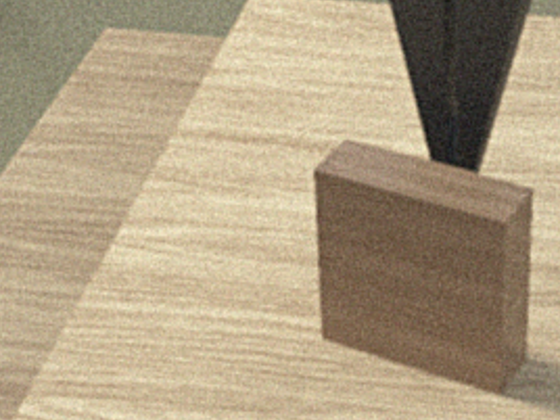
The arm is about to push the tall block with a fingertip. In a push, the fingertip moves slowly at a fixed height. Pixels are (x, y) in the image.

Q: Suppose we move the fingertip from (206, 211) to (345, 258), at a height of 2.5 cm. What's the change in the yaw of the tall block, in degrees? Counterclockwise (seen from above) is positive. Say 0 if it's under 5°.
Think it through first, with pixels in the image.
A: In the image, it goes mostly right.
The center of mass is at (423, 267). Projected to the push's height, it's at (423, 284).
The push's line passes through the center of mass.
Pushing right, through the center of mass, slides it with almost no turn.
Answer: 0
